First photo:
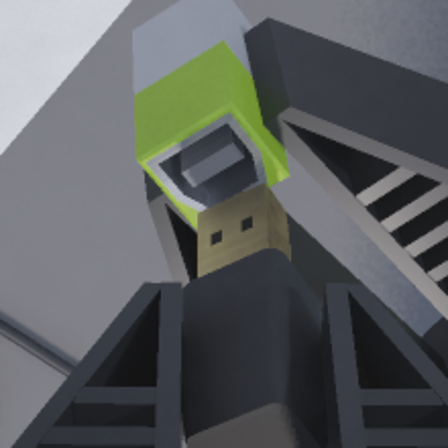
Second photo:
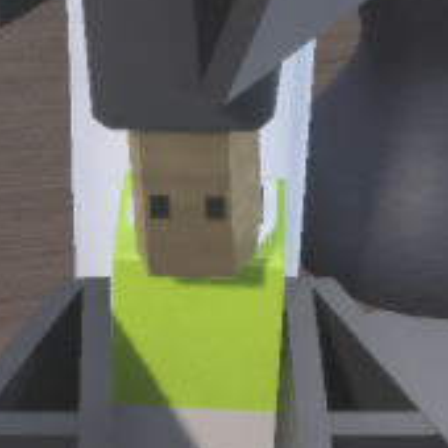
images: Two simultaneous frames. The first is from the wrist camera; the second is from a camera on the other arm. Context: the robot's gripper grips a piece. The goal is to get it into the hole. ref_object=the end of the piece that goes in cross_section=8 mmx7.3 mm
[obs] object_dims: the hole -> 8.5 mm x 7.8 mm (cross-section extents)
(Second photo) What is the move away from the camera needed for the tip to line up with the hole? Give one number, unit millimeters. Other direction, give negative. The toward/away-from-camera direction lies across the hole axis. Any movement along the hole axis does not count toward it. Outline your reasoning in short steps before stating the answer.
The second photo: tip at [197, 248], hole at [202, 213]
The first photo: tip at [248, 220], hole at [213, 169]
Let g be the gap along the axis, d the offset away from the second photo's camera, and s the offset to the right in the second photo
s ≈ -0.2 mm
In the second photo it looks -2.3 mm out along the axis: 0.83 g + 0.55 d = -2.3
In the first photo it looks 5.6 mm out along the axis: 0.56 g - 0.72 d - 0.42 s = 5.6
Solving: g = 1.5 mm, d = -6.5 mm
Answer: 6.5
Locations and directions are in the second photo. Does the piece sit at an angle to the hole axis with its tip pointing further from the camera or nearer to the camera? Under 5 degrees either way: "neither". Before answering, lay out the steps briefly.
If it were straight, the piece would be seen about 55° from end-on
It's seen about 55° from end-on
Its back end leans 55 - 55 = 0°
Answer: neither
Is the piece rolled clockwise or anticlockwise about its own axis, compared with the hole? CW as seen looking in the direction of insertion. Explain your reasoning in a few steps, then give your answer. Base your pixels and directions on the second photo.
Across its tip, its midline runs from [138, 246] to [257, 249]
Matched to the hole, that would run from [137, 248] to [257, 247]
So it's rolled about 3° clockwise
Answer: clockwise
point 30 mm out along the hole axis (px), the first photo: [233, 361]
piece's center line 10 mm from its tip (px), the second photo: [190, 119]
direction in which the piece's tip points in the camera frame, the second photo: [0.06, 0.82, 0.57]
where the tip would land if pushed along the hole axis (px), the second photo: [196, 267]
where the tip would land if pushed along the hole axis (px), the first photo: [247, 211]
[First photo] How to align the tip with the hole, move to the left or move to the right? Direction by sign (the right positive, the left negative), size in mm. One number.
-3.0
